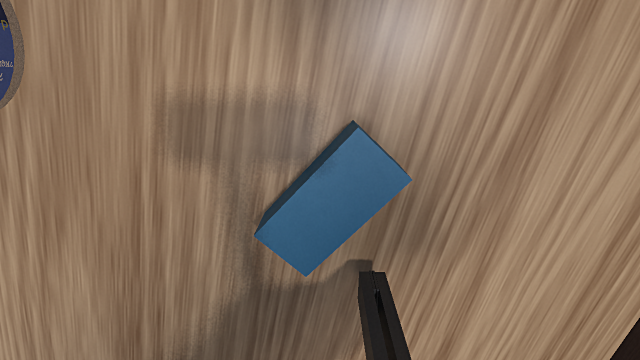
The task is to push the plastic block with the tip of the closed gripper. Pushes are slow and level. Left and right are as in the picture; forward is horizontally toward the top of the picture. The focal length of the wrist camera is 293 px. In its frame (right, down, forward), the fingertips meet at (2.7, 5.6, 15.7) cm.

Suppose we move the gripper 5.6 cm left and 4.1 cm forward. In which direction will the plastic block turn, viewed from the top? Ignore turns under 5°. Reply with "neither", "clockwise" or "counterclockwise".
clockwise
